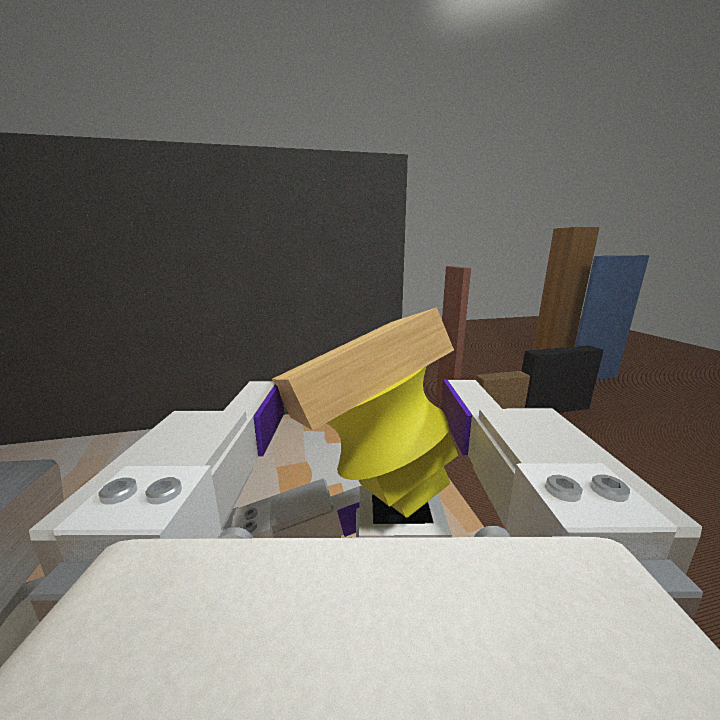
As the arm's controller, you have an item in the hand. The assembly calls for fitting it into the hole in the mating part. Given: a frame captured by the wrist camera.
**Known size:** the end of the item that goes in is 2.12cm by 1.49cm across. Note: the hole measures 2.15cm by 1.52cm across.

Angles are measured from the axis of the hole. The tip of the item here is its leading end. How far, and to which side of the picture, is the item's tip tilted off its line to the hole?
25° to the right

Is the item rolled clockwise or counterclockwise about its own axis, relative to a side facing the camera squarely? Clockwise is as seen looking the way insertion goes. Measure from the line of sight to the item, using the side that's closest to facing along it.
Counterclockwise

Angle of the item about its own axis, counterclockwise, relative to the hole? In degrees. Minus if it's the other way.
28

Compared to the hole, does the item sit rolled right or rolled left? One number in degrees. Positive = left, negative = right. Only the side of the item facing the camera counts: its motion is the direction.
-28

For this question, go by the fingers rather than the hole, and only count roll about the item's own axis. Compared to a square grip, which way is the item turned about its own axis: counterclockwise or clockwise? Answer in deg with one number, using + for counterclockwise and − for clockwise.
26

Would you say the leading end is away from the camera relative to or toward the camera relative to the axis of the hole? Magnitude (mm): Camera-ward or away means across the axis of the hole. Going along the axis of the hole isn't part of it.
Away, 2.4 mm

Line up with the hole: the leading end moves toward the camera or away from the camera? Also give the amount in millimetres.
Toward, 2.4 mm

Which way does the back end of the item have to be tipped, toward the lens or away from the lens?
Toward the lens

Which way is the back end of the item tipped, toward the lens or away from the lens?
Away from the lens
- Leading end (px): (417, 494)
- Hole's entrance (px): (401, 508)
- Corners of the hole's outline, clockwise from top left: (371, 494), (425, 494), (434, 523), (373, 524)
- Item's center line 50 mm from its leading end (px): (364, 373)
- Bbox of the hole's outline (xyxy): [371, 494, 434, 524]
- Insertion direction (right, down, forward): [0.01, 0.95, 0.30]
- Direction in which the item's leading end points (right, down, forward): [0.40, 0.91, 0.12]
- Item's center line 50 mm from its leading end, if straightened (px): (424, 367)
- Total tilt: 25 deg
